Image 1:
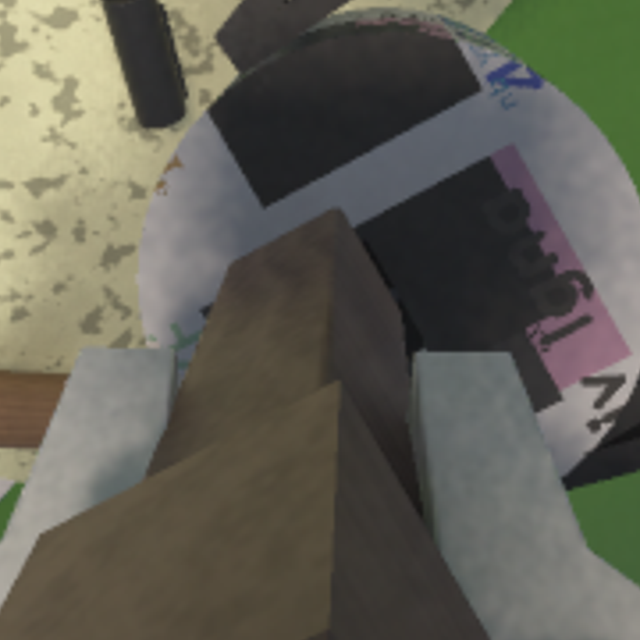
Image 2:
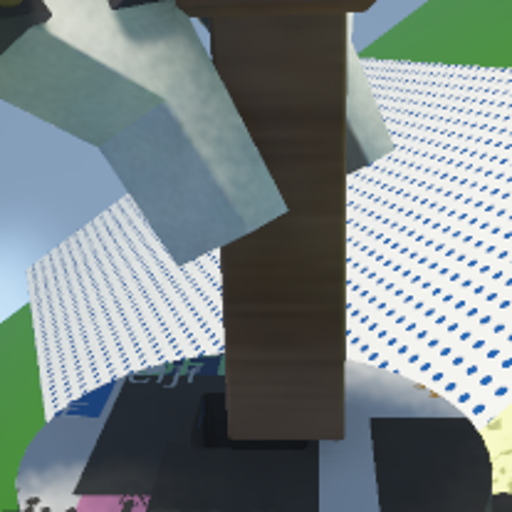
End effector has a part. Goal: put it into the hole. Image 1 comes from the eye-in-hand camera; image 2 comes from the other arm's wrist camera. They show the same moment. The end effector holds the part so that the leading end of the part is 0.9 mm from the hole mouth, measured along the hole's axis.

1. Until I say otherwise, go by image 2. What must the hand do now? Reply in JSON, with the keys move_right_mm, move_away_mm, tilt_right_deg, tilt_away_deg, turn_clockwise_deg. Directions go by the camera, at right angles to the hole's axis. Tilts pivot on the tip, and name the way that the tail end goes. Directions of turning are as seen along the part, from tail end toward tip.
{"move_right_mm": -4.0, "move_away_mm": 0.0, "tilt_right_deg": 0, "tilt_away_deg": 0, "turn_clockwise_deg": 0}
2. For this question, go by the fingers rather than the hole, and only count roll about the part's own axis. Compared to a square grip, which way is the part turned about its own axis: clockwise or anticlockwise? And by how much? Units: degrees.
anticlockwise, 30 degrees
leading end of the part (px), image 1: [314, 291]
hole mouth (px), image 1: [338, 324]
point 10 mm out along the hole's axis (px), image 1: [336, 372]
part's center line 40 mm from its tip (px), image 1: [277, 576]
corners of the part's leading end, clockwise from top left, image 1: [224, 265], [339, 204], [404, 318], [289, 377]
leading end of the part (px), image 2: [288, 411]
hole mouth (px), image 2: [251, 419]
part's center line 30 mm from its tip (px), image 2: [282, 131]
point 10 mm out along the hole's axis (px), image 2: [248, 333]
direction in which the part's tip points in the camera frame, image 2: [0.03, 0.94, 0.33]
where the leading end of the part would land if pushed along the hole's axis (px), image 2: [288, 418]
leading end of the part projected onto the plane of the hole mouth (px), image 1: [314, 288]
